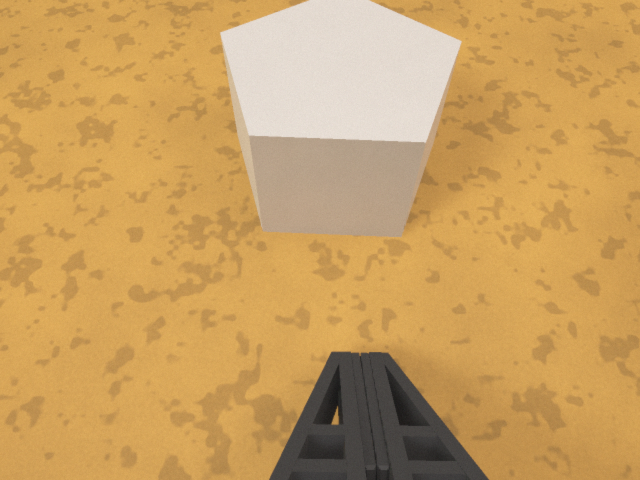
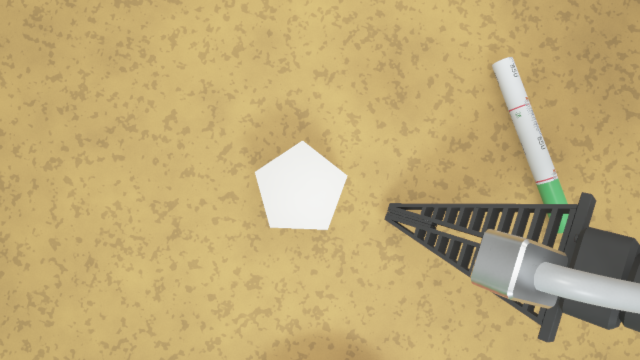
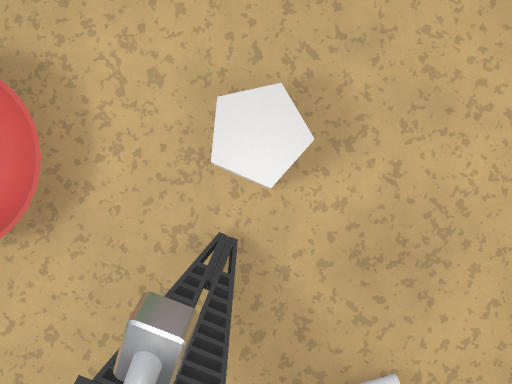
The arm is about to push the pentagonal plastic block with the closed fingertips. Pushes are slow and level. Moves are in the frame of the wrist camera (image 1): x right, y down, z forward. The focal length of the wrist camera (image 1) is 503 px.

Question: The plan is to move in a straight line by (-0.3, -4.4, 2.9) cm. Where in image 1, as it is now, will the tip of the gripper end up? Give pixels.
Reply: (342, 198)

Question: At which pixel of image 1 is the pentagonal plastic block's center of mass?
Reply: (336, 118)

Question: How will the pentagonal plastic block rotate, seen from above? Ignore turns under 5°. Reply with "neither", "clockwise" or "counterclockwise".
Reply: neither
